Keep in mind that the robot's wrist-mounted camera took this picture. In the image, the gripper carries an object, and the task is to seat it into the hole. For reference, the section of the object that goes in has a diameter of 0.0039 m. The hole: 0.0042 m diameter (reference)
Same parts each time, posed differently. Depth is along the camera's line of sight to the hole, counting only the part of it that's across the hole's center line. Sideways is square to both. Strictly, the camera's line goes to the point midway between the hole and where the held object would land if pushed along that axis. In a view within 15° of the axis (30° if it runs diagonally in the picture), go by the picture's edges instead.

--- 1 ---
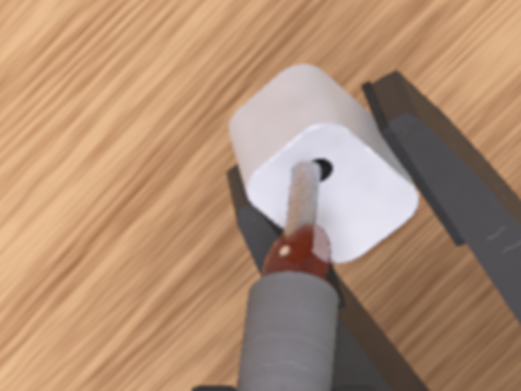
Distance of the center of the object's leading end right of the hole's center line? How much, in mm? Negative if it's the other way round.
-1
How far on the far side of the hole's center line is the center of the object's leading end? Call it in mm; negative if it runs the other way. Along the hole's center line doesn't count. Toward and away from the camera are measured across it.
-2

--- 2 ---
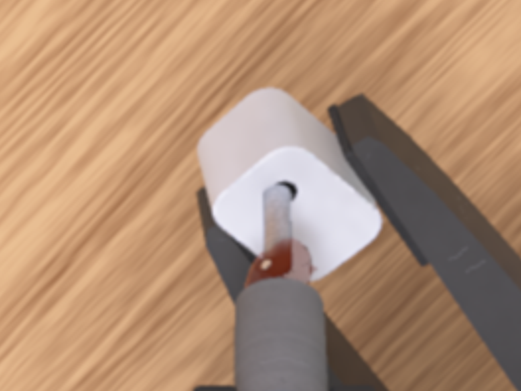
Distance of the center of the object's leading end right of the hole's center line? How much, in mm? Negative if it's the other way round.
-1
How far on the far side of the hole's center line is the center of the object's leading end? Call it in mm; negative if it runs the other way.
-1

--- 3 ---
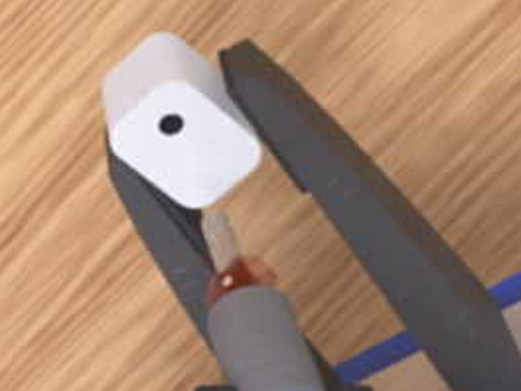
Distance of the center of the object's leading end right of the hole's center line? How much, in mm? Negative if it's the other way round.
3

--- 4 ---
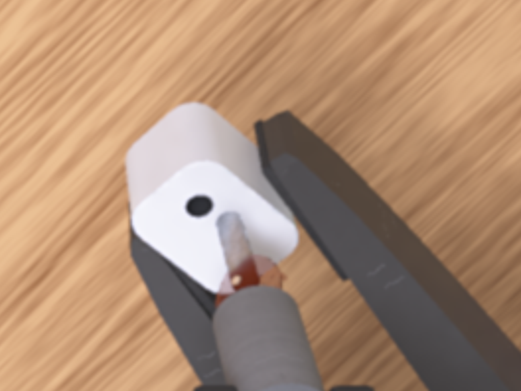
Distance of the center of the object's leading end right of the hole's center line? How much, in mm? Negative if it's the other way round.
4
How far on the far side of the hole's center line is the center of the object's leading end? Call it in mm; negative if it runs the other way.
2

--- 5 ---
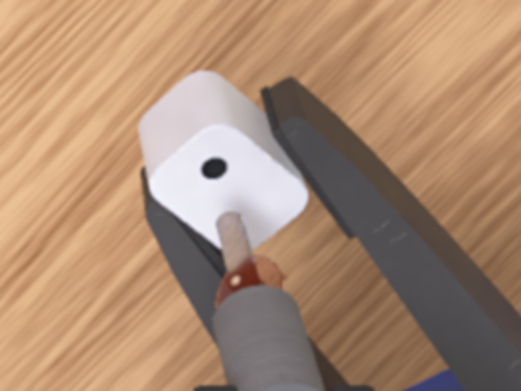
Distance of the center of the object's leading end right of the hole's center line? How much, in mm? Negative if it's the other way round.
0
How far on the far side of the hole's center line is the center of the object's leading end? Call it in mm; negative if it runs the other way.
0

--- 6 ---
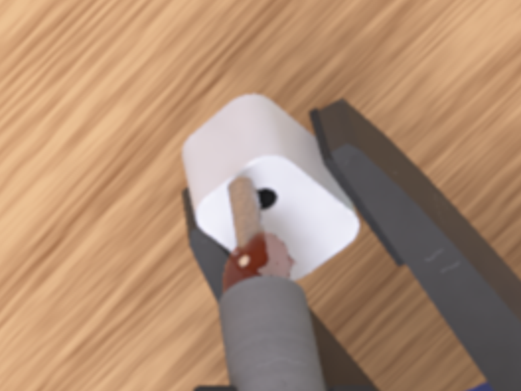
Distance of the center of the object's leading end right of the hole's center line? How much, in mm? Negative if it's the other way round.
-2
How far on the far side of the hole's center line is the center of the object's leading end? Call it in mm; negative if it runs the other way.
-8

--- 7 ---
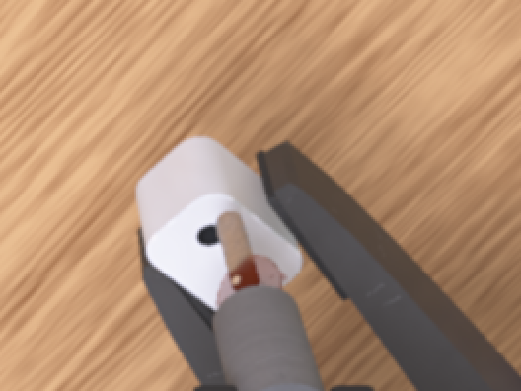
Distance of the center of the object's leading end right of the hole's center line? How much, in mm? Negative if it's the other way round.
3
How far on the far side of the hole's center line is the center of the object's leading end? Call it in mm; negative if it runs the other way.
-9

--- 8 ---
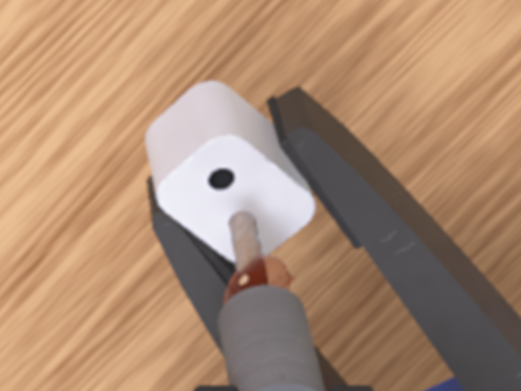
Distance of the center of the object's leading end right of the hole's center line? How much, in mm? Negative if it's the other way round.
1
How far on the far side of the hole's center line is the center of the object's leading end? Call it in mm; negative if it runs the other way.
-1
